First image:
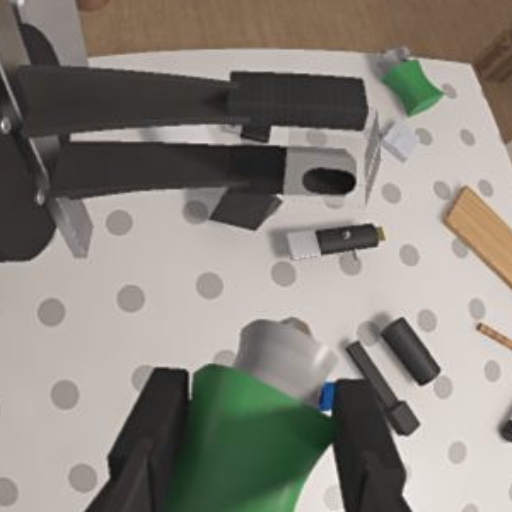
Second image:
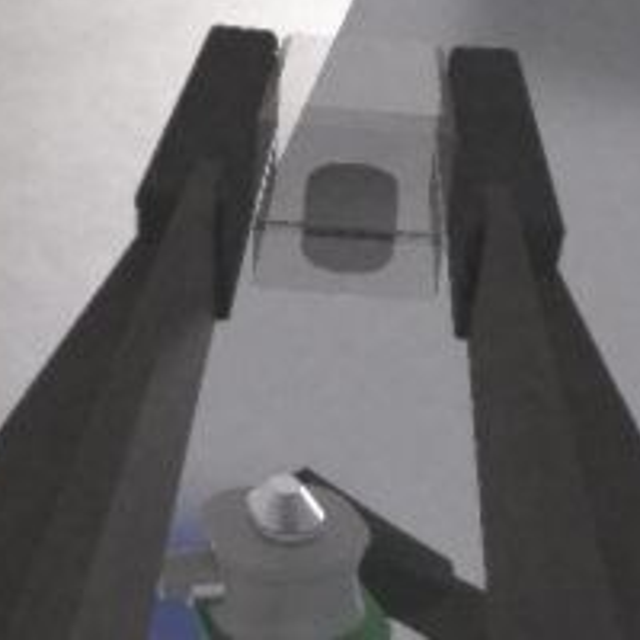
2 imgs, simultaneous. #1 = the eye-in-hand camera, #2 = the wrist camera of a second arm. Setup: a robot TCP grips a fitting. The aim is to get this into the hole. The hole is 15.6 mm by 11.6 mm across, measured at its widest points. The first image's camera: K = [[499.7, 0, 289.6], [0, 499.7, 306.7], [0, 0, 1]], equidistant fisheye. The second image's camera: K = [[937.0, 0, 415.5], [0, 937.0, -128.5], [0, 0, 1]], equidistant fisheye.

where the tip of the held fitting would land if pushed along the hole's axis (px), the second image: (293, 260)

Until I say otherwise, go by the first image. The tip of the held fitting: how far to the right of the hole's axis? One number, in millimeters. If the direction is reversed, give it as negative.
-6.5

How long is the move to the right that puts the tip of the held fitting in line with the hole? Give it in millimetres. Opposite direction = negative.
6.5
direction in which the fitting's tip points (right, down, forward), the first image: [0.34, -0.83, 0.44]
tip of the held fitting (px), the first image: (298, 322)

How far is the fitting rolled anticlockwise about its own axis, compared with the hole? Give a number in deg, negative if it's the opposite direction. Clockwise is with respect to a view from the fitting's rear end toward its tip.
-23

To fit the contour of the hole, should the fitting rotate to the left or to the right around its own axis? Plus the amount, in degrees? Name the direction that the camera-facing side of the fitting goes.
left, 23°
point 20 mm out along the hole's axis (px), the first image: (327, 239)

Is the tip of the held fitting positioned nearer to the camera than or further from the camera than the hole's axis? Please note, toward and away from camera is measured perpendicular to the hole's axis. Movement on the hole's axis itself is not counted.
further

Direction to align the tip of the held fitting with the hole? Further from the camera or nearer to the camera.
nearer
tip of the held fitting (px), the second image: (285, 484)
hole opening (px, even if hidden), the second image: (348, 240)

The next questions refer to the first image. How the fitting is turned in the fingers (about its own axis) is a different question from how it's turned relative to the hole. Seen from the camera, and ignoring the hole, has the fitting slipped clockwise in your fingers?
Yes

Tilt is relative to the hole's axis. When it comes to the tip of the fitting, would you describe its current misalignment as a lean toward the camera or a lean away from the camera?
Away

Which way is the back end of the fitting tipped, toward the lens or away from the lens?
Toward the lens
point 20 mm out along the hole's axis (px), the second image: (339, 357)
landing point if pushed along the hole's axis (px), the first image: (306, 194)
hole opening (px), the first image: (329, 182)
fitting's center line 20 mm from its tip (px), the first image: (269, 393)

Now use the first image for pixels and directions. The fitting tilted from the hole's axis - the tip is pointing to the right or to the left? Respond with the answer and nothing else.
right

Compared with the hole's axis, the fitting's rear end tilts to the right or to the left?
left
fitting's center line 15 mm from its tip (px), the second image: (282, 562)

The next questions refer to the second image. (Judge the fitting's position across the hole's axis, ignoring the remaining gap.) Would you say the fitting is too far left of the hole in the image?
Yes

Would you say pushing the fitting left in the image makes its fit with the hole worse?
Yes

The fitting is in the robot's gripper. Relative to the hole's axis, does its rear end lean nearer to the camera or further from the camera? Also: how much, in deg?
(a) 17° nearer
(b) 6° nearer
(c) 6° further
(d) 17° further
a

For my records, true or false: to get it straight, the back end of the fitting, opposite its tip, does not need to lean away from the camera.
False
